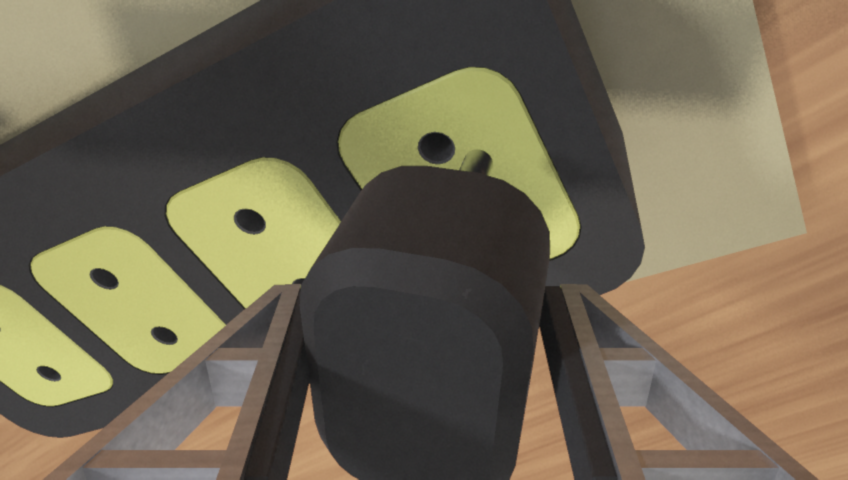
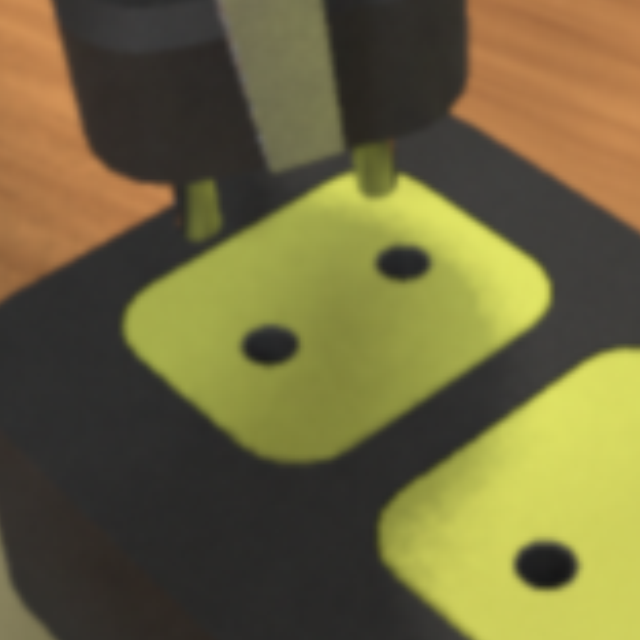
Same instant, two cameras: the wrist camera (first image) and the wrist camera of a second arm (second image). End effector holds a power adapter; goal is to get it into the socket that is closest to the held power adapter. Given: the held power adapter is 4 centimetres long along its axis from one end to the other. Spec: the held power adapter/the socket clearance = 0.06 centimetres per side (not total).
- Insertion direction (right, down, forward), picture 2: [0.04, 0.78, 0.63]
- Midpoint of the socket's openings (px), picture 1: (461, 191)
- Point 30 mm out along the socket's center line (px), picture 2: (329, 77)
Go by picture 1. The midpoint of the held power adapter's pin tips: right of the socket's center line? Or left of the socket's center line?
Right
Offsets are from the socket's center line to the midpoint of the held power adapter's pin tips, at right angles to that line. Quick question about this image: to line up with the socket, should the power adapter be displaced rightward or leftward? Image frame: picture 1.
It should be displaced leftward.
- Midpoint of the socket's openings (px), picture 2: (338, 303)
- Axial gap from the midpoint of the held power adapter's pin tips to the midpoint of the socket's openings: 11.9 mm
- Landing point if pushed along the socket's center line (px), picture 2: (293, 291)
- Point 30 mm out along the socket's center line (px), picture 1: (443, 315)
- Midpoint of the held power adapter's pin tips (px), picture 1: (475, 214)
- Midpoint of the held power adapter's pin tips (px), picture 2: (288, 206)
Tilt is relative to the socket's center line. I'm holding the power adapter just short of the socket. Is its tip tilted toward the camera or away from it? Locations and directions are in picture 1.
Away from the camera.
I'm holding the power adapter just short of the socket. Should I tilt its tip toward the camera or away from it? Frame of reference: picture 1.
Toward the camera.
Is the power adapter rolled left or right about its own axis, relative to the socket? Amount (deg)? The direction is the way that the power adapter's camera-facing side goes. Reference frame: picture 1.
Right, 28°
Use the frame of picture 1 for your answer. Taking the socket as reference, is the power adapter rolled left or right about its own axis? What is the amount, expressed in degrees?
Right, 28°
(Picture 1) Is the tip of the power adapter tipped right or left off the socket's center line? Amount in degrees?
Right, 7°
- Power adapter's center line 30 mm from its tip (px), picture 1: (427, 346)
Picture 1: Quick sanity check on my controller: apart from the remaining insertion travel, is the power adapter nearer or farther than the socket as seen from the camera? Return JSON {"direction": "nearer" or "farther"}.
{"direction": "nearer"}
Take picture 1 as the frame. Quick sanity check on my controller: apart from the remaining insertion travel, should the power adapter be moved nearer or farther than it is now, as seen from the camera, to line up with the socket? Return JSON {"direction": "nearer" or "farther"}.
{"direction": "farther"}
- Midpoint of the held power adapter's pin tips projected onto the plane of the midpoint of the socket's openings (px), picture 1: (480, 172)
